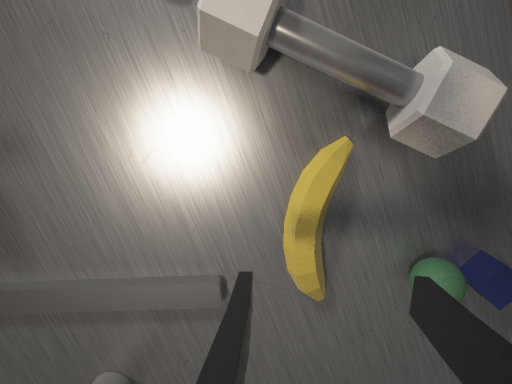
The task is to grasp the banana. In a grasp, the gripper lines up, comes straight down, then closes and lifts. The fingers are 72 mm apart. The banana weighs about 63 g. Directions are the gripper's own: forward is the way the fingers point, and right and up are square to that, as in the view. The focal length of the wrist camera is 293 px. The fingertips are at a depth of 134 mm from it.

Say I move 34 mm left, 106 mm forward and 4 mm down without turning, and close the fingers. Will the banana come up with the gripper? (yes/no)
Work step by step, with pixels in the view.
Open fingertips: (217, 221) and (305, 223)
Their height above the table: 9 mm
Way in: a finger hits the banana at (308, 229).
Answer: no

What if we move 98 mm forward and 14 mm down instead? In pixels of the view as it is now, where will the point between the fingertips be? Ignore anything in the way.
(303, 238)

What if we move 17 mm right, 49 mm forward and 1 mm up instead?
(342, 247)
